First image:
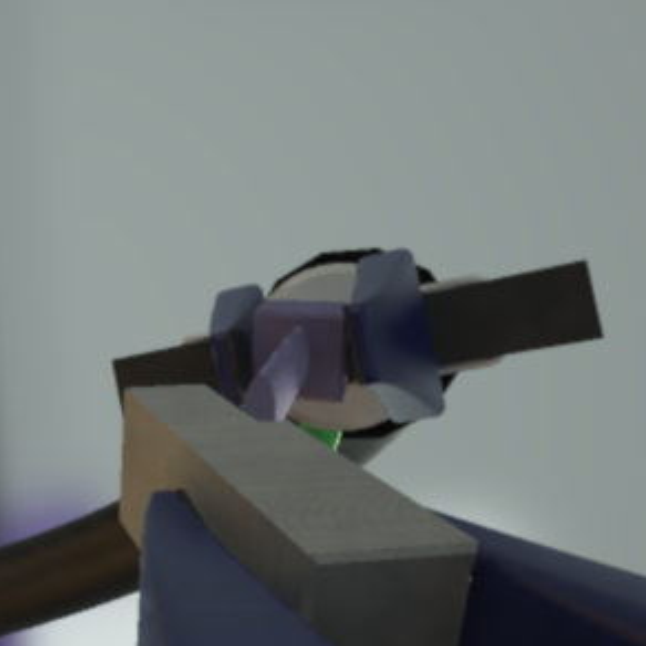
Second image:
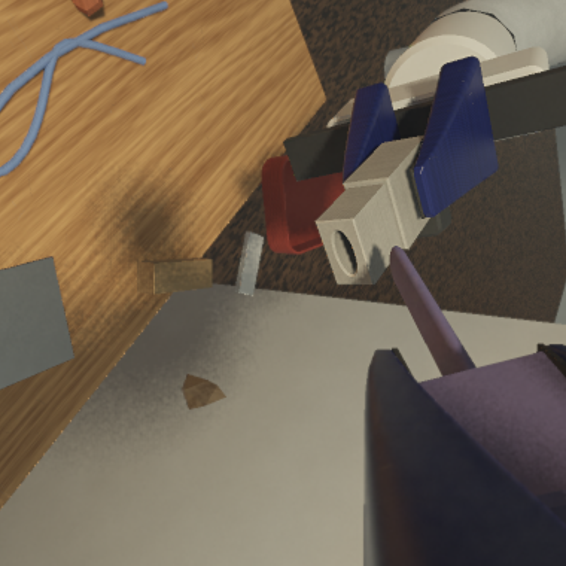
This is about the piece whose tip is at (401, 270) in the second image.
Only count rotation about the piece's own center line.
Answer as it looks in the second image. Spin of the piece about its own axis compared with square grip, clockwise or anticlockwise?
anticlockwise
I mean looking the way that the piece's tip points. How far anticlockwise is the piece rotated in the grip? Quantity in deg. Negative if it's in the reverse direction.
16
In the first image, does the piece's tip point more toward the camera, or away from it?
toward
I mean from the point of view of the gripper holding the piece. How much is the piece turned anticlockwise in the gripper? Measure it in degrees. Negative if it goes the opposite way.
16
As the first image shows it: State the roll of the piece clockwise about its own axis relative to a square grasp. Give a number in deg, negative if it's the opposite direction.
16
